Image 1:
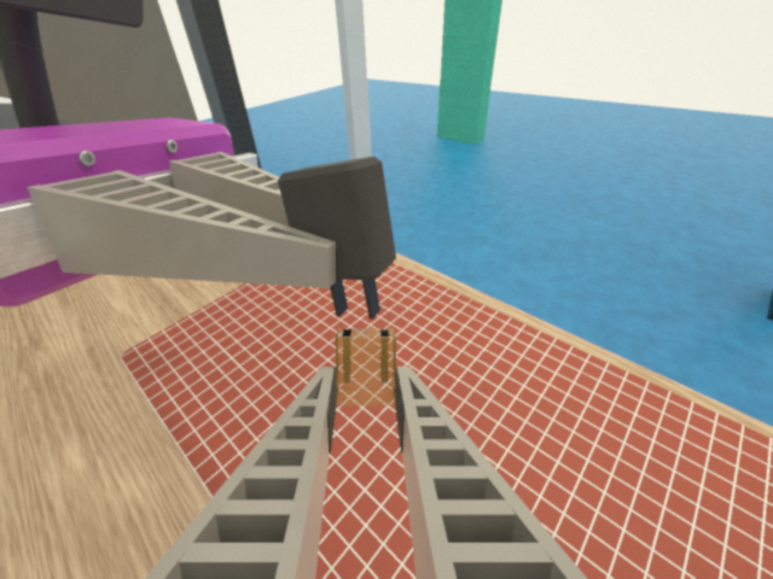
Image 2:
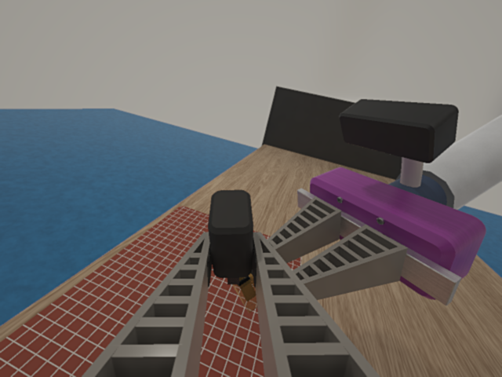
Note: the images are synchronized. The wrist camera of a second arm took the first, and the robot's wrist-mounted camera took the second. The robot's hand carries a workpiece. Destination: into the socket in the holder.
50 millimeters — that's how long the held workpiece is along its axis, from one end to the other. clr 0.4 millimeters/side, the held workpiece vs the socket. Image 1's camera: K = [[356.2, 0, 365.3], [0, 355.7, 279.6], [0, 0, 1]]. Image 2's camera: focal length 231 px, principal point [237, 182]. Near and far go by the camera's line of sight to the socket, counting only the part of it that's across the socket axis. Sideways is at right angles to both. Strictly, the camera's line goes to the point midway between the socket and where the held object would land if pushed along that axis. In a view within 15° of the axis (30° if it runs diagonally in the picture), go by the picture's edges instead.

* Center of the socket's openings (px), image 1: [365, 332]
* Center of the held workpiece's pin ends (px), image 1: [358, 314]
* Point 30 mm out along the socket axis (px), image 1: [365, 243]
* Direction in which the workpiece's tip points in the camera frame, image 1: [0.17, 0.92, 0.36]
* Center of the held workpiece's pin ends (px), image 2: [233, 273]
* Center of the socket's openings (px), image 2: [238, 273]
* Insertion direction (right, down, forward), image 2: [0.29, 0.82, 0.50]
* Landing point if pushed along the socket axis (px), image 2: [236, 279]
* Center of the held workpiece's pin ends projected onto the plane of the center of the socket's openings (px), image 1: [358, 330]
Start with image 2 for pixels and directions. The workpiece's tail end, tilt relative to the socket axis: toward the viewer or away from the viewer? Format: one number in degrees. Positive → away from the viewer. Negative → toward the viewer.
-9
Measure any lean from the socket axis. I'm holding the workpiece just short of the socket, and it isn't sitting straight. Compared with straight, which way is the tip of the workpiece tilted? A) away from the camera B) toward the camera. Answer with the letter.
A
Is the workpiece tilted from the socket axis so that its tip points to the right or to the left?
Left
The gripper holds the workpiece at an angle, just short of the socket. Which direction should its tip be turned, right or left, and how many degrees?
Right, 14 degrees
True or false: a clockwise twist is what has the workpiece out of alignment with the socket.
True
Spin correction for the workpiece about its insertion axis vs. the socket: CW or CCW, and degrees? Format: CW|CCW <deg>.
CCW 27
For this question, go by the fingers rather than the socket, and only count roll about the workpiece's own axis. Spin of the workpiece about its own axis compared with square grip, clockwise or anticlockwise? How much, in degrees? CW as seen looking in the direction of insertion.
0°
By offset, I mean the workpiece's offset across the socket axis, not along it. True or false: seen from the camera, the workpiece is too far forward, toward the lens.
True
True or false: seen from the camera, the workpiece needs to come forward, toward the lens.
False
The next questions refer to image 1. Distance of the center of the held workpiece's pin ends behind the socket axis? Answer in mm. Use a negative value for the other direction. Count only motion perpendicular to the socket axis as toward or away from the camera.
+3.2
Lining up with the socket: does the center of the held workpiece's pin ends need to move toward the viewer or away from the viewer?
Toward
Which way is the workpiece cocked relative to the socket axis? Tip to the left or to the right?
Right
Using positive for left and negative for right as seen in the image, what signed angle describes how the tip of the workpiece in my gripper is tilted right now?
-10°
